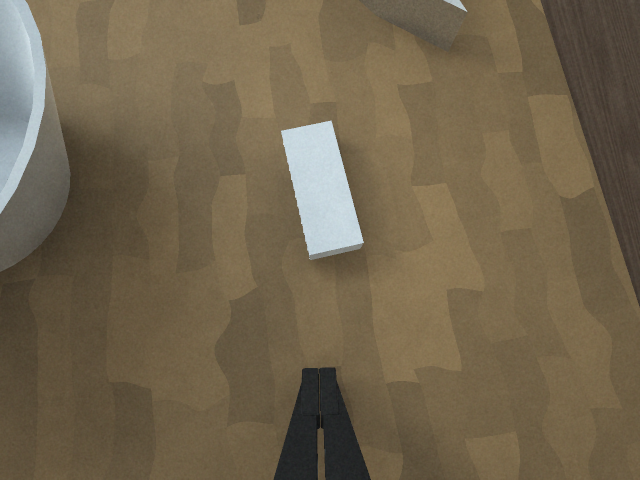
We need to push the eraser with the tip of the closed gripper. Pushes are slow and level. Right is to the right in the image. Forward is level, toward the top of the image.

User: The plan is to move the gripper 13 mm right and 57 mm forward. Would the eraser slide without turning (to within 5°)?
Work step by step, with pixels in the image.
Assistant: The push goes from [319, 374] to [348, 237].
In the image, it goes mostly up.
The center of mass is at [320, 190].
The push's line passes right of the center of mass.
Pushing up, right of the center of mass, turns it counterclockwise.
Answer: No
